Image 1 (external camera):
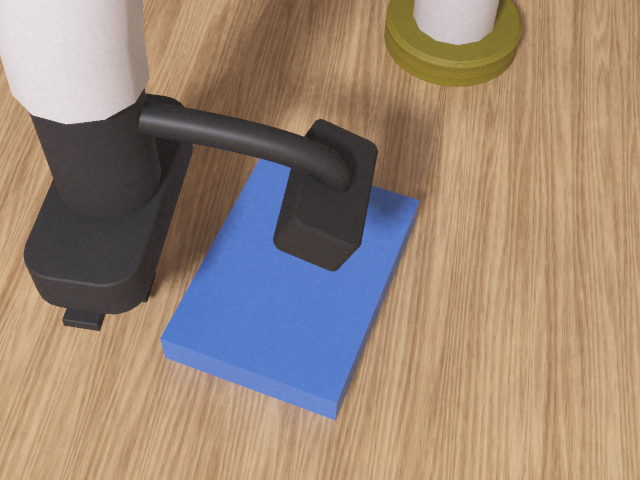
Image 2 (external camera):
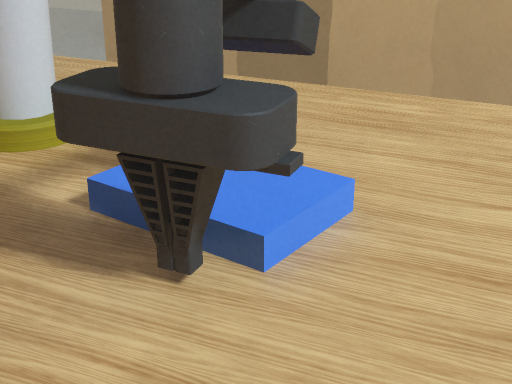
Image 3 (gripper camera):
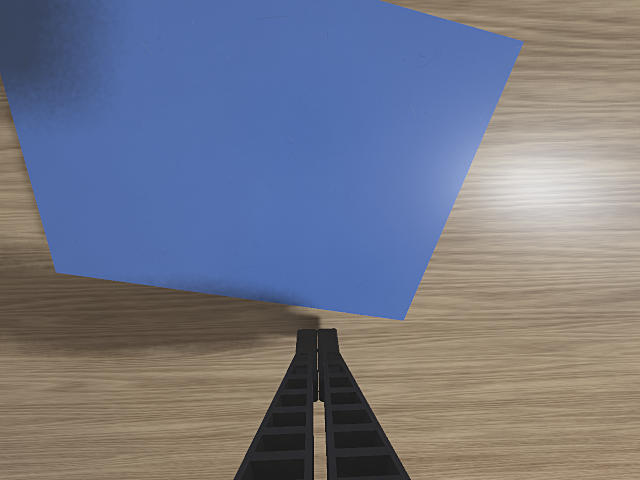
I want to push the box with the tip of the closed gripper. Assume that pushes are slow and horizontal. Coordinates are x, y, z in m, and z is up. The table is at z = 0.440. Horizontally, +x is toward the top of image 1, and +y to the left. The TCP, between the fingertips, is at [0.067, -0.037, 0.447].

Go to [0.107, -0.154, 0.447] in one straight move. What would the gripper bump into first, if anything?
The box
